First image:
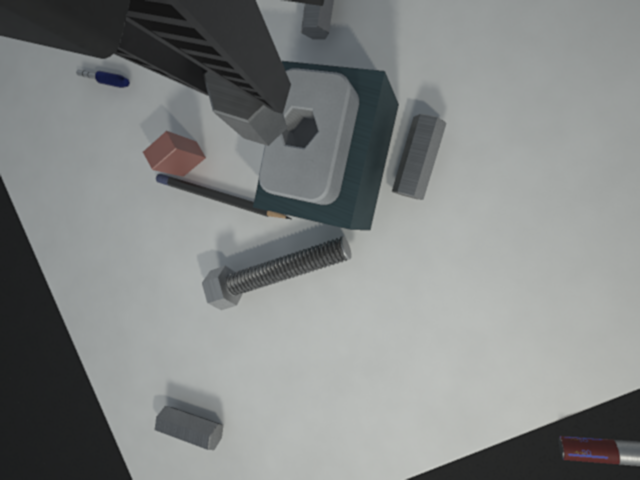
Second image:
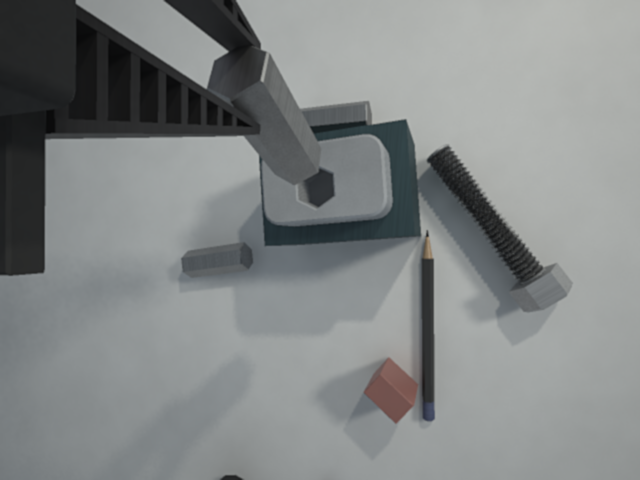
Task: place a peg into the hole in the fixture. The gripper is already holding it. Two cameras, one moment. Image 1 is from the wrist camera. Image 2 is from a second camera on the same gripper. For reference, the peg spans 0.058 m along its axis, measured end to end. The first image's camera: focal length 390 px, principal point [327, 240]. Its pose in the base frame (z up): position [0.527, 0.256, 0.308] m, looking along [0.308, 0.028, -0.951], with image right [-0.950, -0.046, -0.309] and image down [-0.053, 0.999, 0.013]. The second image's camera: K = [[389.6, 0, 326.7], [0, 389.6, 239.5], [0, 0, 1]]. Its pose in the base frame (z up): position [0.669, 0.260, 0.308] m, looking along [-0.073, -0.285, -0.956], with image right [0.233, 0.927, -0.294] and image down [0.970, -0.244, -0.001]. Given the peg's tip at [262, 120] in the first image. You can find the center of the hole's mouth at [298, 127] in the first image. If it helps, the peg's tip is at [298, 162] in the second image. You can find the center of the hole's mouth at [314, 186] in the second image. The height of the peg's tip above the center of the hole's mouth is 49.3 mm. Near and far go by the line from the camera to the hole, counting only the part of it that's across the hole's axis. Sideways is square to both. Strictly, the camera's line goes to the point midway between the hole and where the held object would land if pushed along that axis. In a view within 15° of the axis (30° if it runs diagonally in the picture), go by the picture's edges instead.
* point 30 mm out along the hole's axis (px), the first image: [276, 112]
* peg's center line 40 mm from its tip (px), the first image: [248, 99]
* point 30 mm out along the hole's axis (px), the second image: [296, 179]
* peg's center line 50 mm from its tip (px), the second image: [248, 87]
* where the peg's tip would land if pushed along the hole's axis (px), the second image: [329, 178]
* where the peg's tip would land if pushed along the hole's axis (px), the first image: [300, 143]
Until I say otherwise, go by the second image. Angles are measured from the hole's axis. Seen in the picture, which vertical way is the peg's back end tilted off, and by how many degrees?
Up, 18°
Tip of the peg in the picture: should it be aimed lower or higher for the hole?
higher
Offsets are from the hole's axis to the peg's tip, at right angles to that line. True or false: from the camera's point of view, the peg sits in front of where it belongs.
True
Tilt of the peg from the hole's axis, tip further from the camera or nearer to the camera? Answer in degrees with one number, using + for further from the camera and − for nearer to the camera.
-10
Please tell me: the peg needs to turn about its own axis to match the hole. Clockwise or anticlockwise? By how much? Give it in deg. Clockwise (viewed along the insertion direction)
anticlockwise, 5°
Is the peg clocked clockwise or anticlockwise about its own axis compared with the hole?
clockwise
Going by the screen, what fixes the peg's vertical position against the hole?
Bring it lower
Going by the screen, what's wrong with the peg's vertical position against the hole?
It's high
